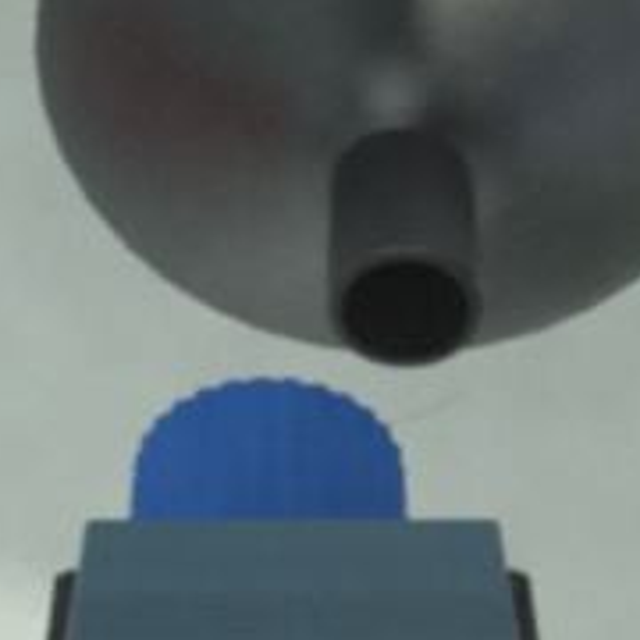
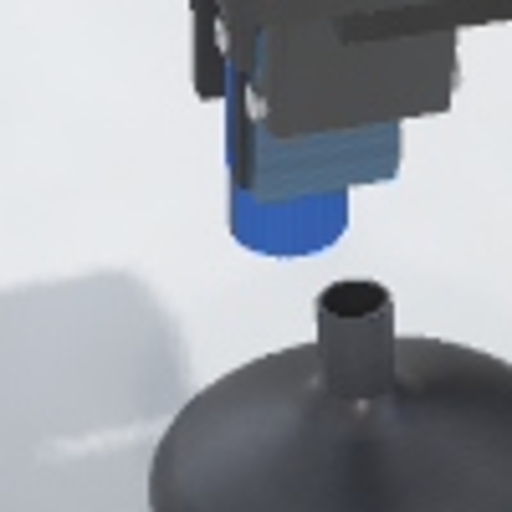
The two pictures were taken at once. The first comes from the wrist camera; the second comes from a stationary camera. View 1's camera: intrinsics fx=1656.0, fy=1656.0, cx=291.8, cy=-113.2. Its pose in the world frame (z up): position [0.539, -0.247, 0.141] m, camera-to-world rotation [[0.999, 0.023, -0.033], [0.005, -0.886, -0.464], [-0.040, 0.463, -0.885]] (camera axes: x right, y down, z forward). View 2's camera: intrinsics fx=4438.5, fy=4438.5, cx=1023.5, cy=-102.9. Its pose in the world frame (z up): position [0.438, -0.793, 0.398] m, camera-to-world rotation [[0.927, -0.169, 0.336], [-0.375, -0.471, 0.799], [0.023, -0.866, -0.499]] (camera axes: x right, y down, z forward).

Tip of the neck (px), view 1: (405, 310)
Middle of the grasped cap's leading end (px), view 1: (269, 472)
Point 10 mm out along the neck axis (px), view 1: (408, 429)
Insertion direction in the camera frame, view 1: [0.04, -0.46, 0.89]
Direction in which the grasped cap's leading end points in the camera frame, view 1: [0.00, -0.51, 0.86]
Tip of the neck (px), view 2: (353, 299)
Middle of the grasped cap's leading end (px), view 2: (287, 223)
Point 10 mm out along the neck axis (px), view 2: (349, 236)
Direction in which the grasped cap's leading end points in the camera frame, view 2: [-0.08, 0.85, 0.52]
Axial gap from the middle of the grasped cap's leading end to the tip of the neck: 13.8 mm
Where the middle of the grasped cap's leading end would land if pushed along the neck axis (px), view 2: (293, 310)
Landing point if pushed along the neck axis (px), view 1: (280, 304)

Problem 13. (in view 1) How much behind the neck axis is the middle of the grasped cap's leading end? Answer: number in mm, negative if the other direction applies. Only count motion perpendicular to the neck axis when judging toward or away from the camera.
-0.2

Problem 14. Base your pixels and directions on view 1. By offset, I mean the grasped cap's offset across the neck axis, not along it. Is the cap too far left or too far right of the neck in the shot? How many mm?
Left, 7.9 mm

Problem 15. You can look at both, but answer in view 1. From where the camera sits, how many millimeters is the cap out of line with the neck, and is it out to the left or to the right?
7.9 mm, to the left

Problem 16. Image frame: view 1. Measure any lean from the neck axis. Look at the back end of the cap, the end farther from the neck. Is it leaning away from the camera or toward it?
Away

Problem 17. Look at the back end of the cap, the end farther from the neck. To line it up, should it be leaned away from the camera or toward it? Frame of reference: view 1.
Toward it

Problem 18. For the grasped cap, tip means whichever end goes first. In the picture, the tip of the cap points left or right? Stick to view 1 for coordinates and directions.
left

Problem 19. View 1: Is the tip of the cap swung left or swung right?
It's swung left.

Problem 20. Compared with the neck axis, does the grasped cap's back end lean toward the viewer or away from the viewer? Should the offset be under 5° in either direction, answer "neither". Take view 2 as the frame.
neither

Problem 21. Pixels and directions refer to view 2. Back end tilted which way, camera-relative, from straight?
Toward the camera.

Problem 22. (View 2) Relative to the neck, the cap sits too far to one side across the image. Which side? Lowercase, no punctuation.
left

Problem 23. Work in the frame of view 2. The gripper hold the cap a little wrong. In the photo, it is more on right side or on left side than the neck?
Left side
